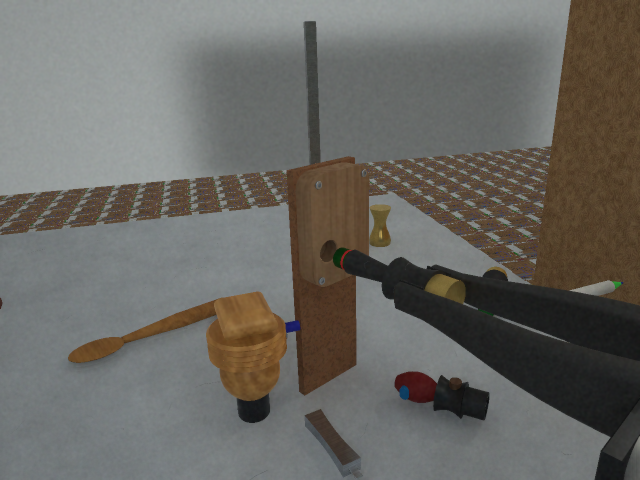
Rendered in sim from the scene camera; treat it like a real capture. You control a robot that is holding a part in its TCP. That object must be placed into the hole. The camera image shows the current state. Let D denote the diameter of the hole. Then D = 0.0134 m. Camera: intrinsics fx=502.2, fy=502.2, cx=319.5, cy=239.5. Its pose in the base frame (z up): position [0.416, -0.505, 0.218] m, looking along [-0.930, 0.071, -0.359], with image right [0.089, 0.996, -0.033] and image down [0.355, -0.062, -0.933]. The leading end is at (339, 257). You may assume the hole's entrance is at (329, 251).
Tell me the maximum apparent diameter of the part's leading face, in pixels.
20
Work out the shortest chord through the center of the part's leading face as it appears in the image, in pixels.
13
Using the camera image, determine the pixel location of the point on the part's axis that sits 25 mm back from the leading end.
(371, 269)
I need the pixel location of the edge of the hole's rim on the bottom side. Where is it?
(325, 262)
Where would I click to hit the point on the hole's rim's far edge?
(336, 254)
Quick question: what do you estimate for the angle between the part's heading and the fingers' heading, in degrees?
0
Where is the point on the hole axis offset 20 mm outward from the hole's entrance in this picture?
(353, 260)
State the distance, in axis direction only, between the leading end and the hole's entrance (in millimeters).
7.9
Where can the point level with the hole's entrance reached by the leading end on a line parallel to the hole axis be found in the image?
(330, 253)
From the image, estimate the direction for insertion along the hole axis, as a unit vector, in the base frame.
[-0.80, -0.60, 0.00]
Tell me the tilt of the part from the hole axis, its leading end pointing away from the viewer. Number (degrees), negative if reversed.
-1
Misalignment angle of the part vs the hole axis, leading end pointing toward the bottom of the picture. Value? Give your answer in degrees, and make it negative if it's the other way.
0
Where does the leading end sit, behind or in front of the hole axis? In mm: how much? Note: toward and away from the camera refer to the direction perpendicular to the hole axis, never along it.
1.9 mm behind
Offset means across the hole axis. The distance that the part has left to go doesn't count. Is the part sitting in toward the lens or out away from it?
out
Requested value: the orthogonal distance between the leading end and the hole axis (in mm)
2.0
